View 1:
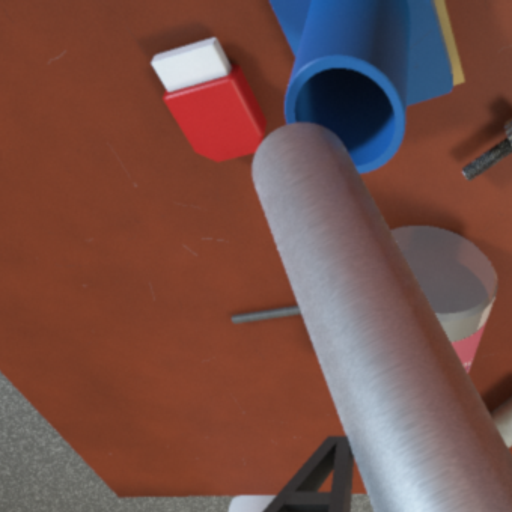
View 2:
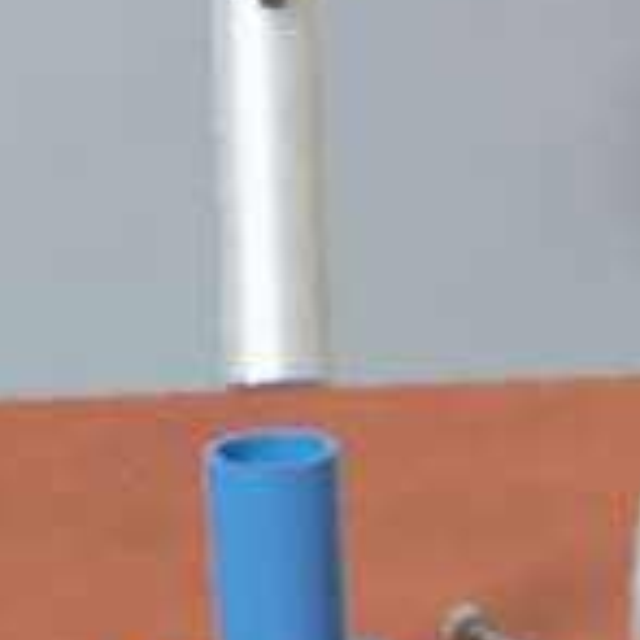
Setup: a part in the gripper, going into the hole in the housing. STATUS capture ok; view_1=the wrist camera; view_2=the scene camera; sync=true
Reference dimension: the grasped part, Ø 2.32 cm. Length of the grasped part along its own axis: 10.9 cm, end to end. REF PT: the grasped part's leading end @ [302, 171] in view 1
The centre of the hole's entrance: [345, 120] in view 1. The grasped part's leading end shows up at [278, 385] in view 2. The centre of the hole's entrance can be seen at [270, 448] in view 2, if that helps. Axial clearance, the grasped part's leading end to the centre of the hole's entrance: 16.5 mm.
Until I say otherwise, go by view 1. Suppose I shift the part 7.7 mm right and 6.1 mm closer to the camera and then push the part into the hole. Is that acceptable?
Not yet. Swing the part's tail end 19.8° left and 7.1° farther from the camera, pivoting on its leading end. Then make that move, and push it straight in.
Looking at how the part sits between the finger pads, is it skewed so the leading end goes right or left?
left
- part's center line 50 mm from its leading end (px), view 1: [365, 311]
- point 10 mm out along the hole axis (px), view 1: [341, 142]
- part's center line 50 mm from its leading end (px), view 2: [271, 150]
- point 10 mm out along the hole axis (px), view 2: [268, 403]
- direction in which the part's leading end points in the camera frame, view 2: [0.03, 1.00, 0.01]
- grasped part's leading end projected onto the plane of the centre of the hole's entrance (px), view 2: [283, 459]
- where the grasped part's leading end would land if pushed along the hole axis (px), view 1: [310, 133]
